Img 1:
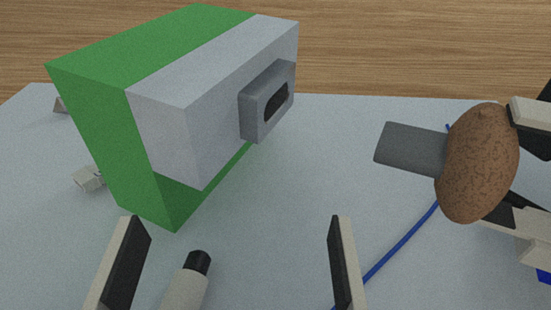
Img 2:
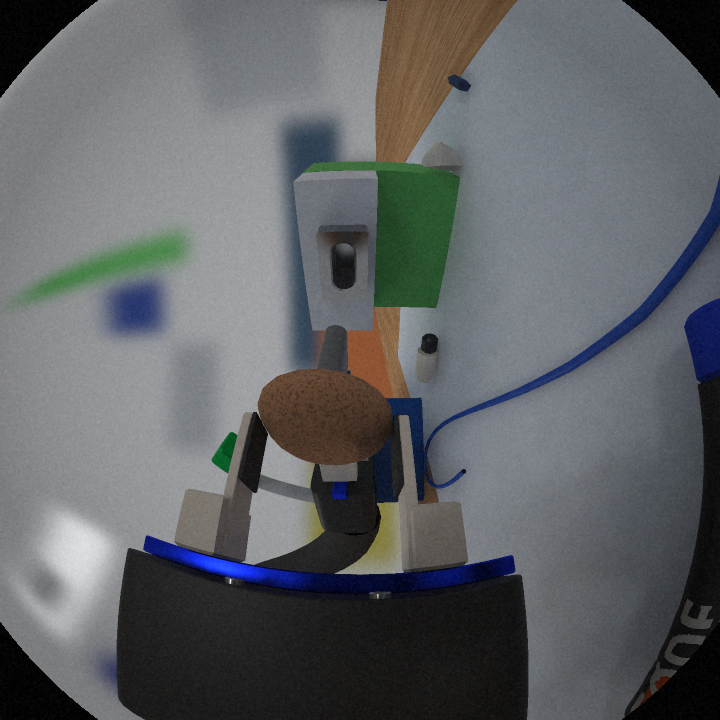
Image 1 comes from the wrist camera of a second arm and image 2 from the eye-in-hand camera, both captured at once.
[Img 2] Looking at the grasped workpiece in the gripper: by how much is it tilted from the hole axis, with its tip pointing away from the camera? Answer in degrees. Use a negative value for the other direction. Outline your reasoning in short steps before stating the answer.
If it were straight, the grasped workpiece would be seen about 45° from end-on
It's seen about 47° from end-on
Its rear end leans 47 - 45 = 2° away from the camera, so its tip points toward the camera
So: -2
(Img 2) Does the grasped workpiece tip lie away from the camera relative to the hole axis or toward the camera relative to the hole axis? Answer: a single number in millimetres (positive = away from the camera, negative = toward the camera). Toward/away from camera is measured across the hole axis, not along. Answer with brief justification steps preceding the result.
Img 2: tip at [337, 346], hole at [343, 268]
Img 1: tip at [379, 140], hole at [277, 102]
Let g be the gap along the axis, d the offset away from img 2's camera, and s the offset to the right in img 2
s ≈ 0.6 mm
In img 2 it looks 35.8 mm out along the axis: 0.49 g + 0.87 d = 35.8
In img 1 it looks 51.9 mm out along the axis: 0.93 g - 0.32 d + 0.17 s = 51.9
Solving: g = 58.5 mm, d = 8.2 mm
So: +8.2
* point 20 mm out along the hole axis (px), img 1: [311, 111]
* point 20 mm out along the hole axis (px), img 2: [341, 285]
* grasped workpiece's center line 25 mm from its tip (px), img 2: [330, 391]
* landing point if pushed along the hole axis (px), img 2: [343, 279]
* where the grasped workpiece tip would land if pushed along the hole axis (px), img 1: [271, 108]
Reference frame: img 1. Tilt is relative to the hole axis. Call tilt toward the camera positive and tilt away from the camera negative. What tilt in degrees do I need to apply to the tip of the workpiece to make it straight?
+3°
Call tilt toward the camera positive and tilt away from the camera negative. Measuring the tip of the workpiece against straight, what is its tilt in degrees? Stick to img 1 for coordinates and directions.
-3°
